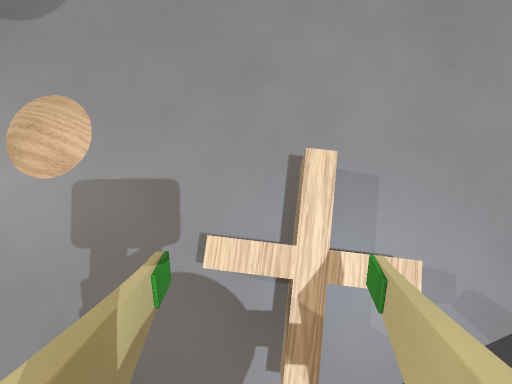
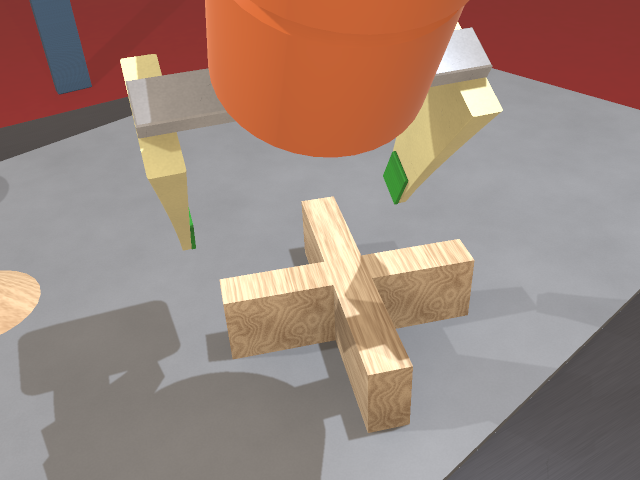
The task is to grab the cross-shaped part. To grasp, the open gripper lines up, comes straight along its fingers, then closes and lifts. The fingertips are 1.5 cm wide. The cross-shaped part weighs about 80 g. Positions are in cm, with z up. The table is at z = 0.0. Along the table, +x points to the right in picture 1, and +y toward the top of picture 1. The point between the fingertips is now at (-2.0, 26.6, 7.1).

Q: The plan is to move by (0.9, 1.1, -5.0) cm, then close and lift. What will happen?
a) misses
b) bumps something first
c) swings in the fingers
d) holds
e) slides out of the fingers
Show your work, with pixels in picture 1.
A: Open fingertips: (211, 244) and (358, 246)
Their height above the table: 2.2 cm
Way in: a finger hits the cross-shaped part at (366, 275).
Answer: b
